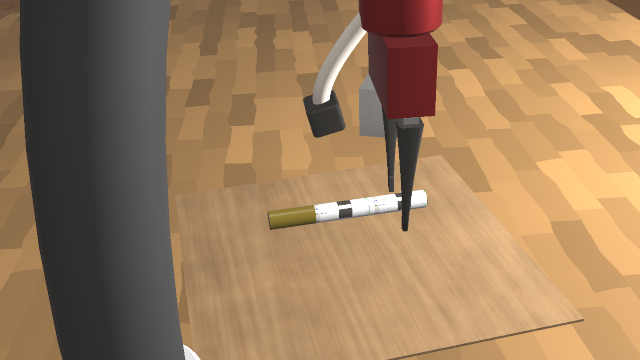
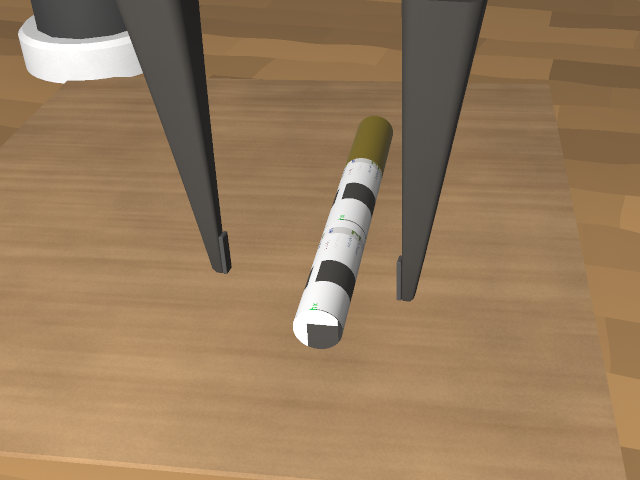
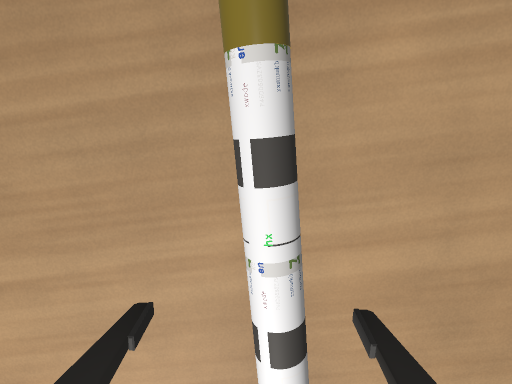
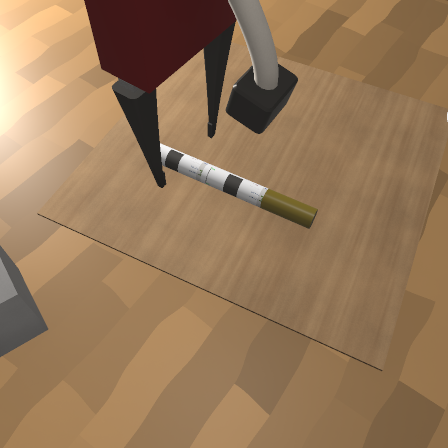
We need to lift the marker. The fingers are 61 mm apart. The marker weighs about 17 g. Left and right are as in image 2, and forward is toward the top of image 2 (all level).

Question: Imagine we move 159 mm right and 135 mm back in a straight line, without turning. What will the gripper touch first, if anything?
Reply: The marker
